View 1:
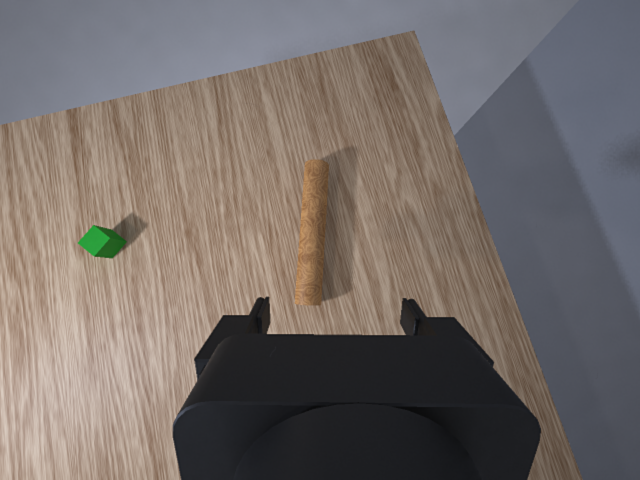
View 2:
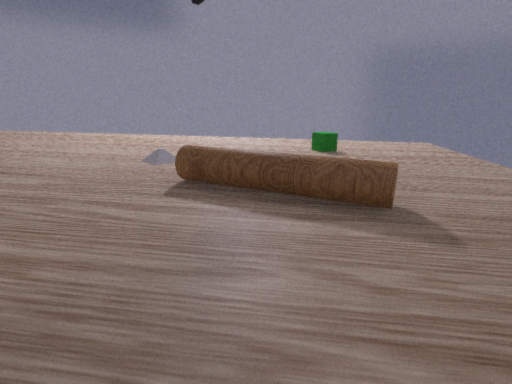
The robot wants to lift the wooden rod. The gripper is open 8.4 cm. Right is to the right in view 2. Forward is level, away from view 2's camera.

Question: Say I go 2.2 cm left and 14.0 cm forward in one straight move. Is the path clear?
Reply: Yes
